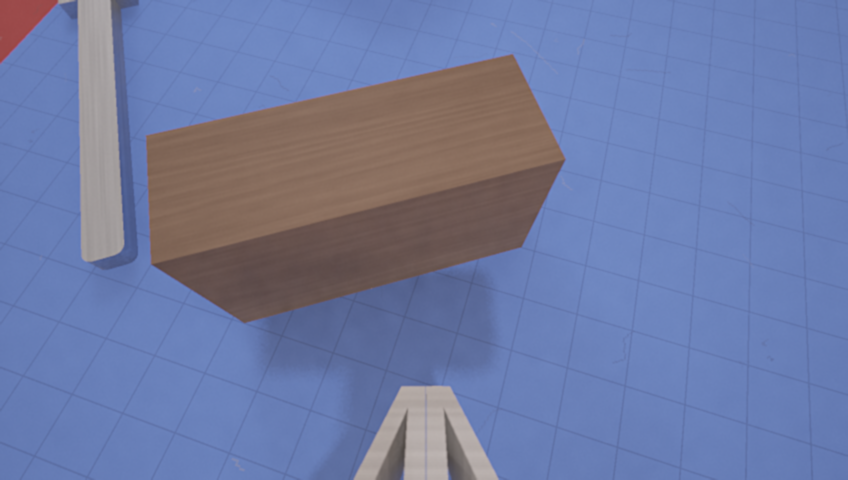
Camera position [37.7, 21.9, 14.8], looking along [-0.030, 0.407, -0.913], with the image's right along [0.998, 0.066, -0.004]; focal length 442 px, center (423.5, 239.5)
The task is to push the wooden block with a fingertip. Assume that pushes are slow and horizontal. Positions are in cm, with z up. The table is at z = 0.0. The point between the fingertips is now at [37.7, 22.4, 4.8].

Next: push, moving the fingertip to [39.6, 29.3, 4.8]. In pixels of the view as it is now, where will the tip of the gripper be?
[511, 145]

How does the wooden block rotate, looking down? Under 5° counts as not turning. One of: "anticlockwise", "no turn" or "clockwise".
anticlockwise

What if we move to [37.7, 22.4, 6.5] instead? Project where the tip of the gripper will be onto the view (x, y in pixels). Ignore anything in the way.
[427, 403]

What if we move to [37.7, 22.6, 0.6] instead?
[426, 410]

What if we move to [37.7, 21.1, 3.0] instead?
[422, 471]

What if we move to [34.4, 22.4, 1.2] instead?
[312, 408]

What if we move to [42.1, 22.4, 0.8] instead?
[574, 427]

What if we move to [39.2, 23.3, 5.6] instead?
[500, 364]

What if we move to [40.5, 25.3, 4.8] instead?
[551, 288]
